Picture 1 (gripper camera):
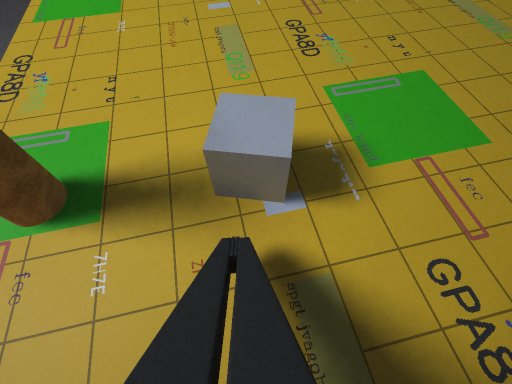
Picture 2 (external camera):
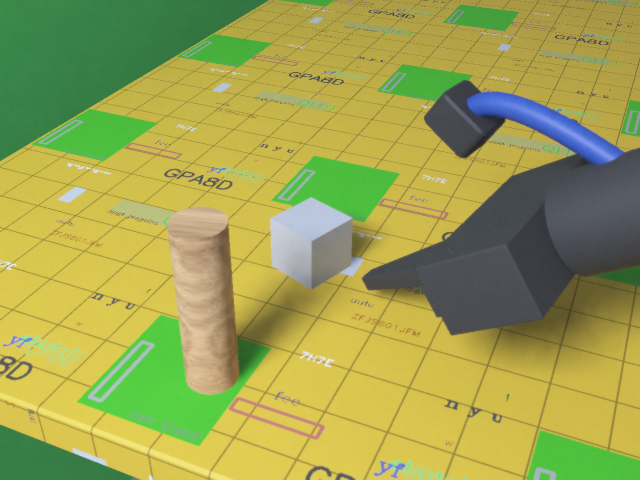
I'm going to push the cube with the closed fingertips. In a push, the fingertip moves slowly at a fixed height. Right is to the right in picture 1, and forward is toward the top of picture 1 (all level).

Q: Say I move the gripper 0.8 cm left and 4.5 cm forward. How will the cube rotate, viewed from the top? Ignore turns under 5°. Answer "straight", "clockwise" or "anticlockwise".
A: clockwise
